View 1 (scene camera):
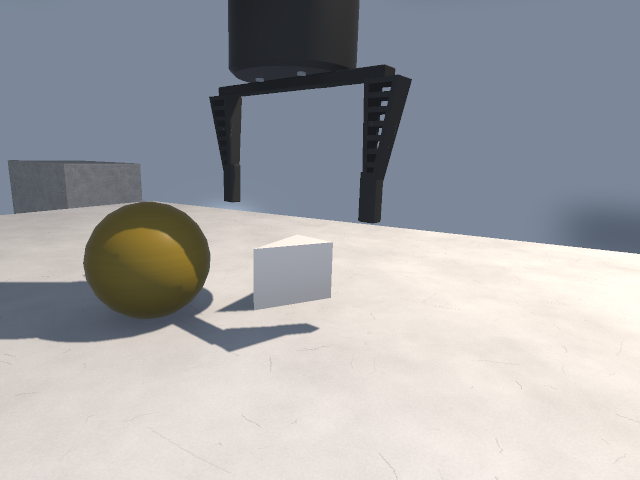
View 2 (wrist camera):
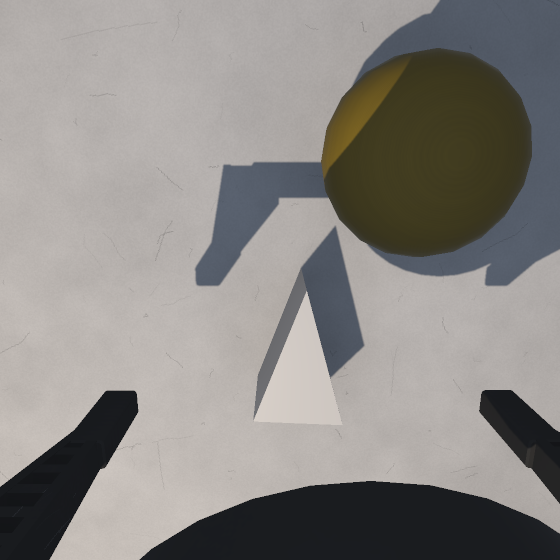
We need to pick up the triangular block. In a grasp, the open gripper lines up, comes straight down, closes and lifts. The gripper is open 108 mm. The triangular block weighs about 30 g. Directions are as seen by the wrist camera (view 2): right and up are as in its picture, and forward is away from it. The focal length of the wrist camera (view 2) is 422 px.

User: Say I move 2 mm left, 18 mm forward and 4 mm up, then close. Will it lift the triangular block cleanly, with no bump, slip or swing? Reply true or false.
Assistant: false

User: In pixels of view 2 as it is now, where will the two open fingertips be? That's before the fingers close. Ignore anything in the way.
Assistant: [147, 377] and [449, 376]

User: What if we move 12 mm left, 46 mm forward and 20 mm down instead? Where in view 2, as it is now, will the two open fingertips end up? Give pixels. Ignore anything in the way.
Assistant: [146, 417] and [401, 417]

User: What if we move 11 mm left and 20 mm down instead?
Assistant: [103, 464] and [444, 463]

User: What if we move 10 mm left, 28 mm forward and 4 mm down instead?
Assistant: [137, 389] and [419, 389]
